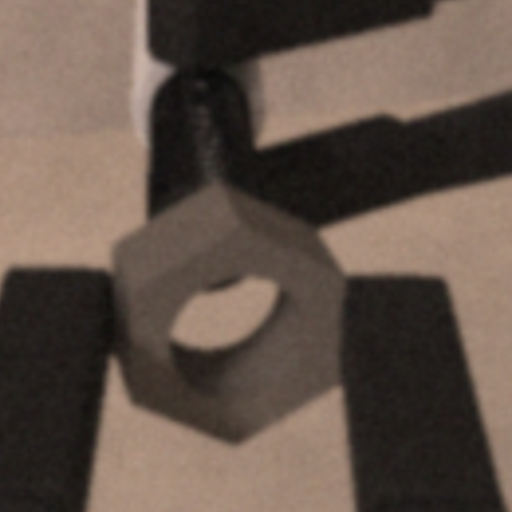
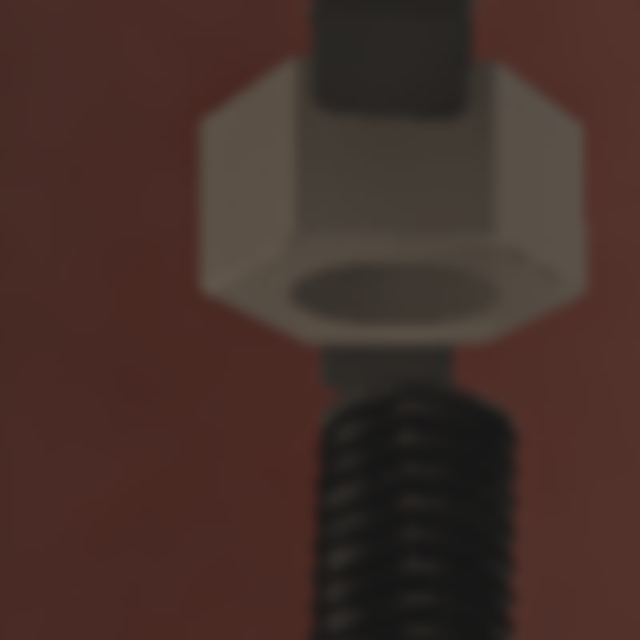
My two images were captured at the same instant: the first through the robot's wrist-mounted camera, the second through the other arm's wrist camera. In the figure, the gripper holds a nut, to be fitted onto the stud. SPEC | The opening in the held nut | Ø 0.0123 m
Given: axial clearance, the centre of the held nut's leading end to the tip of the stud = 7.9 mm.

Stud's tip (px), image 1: (206, 239)
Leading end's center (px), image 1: (213, 289)
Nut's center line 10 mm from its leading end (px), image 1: (237, 339)
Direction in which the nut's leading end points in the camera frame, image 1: [-0.25, -0.48, 0.84]
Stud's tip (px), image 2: (419, 424)
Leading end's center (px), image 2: (394, 295)
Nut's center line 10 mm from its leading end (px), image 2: (393, 127)
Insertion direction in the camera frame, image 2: [-0.02, 0.97, -0.25]
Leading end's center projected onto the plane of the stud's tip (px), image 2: (390, 419)
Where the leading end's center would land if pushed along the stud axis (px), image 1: (211, 256)
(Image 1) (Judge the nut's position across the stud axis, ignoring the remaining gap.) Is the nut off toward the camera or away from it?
away
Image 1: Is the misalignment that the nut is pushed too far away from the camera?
Yes
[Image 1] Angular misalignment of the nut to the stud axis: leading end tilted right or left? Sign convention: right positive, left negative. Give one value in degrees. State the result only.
-11
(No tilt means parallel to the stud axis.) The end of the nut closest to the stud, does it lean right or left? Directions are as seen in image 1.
It leans left.
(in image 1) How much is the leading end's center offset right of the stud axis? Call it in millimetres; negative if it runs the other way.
0.4
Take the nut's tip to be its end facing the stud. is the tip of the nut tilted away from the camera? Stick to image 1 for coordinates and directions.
no
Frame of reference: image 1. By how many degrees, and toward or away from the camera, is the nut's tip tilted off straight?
3 degrees, toward the camera.
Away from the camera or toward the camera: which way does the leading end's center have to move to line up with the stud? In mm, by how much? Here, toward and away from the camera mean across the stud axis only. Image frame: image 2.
Away, 0.5 mm
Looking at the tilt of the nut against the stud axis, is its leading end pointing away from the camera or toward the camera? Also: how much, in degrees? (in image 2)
Away, 11 deg
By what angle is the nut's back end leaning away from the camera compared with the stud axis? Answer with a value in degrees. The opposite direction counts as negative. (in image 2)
-11
